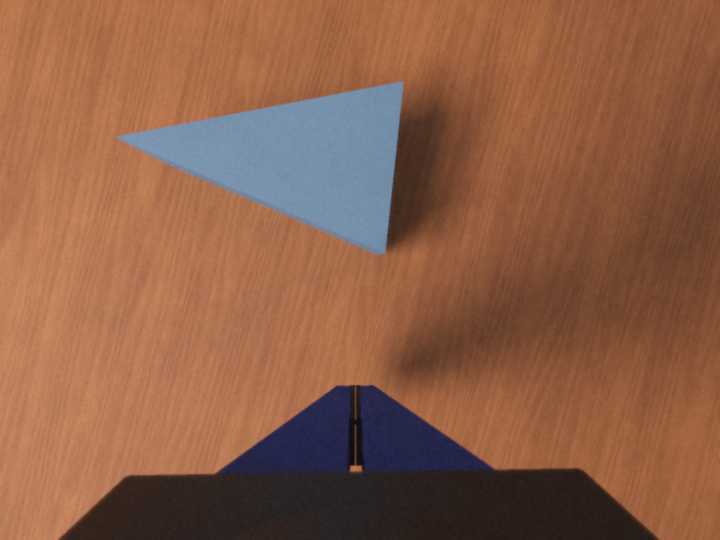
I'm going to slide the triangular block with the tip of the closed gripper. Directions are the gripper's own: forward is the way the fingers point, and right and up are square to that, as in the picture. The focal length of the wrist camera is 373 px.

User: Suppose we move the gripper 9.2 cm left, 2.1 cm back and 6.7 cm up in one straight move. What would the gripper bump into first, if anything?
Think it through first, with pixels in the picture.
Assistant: Path of the gripper's tip: [355, 404] to [103, 249]
Height above the table: 2.3 cm to 4.4 cm
Nothing is in the way.
Answer: Nothing
